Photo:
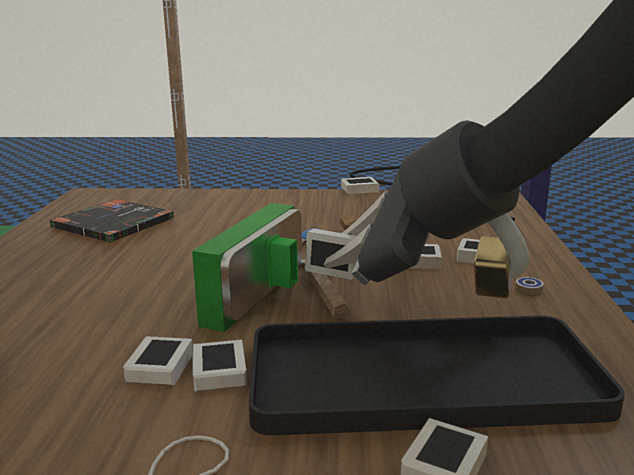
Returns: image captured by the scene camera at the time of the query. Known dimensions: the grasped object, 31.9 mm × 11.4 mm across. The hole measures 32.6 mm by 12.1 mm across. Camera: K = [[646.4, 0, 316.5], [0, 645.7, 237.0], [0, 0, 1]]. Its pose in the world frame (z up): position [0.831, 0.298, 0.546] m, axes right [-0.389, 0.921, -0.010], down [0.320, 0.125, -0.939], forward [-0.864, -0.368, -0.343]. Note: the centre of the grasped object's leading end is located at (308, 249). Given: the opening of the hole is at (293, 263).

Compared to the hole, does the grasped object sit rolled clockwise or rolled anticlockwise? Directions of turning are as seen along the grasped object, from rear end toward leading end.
Clockwise
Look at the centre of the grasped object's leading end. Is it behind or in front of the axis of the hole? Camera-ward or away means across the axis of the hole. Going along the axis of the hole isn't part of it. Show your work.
Leading end at (308, 249), hole at (293, 263)
Gap along the axis ≈ 6.6 mm
Pushed straight in, it lands at (300, 248)
Its miss has a component of 4.4 px away from the viewer
Scale that way ≈ 0.5 px/mm
Offset = 4.4 / 0.5 = 8.8 mm
So: Behind
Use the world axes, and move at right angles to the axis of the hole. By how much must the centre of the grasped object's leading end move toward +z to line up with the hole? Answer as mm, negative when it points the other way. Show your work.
Move toward the bottom of the picture ≈ 12.9 mm, along [0.40, 0.00, -0.92]
Move away from the viewer ≈ -8.7 mm, along [-0.92, 0.00, -0.40]
z: 12.9 × -0.92 + -8.7 × -0.4 = -8.4 mm
So: -8.4
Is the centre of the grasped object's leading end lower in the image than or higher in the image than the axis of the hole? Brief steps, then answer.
Leading end at (308, 249), hole at (293, 263)
Gap along the axis ≈ 6.6 mm
Pushed straight in, it lands at (300, 248)
Its miss has a component of 16.4 px toward the top of the picture
Scale that way ≈ 1.27 px/mm
Offset = 16.4 / 1.27 = 12.9 mm
So: Higher
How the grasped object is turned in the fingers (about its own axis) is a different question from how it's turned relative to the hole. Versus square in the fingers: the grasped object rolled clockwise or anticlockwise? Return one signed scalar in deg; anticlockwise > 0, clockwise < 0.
-28
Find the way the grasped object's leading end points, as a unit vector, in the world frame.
[0.01, -1.00, 0.04]
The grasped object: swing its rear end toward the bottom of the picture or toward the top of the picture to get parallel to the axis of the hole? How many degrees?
Up, 2°
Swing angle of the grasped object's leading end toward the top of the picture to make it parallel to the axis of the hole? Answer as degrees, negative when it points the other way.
-2
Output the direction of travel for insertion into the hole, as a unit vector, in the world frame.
[0.00, -1.00, 0.00]
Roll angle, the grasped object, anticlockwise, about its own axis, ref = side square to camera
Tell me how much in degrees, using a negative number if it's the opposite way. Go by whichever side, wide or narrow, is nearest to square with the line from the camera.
17
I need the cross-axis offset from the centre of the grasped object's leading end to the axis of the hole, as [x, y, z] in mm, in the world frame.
[13.2, 0.0, -8.3]
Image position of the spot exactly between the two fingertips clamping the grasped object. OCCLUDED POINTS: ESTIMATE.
(332, 251)
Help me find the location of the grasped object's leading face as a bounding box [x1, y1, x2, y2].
[304, 230, 311, 268]
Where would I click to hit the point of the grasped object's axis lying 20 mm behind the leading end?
(331, 253)
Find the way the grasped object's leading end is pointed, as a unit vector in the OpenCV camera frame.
[-0.93, -0.16, 0.34]
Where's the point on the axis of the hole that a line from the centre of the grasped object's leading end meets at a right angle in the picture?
(301, 265)
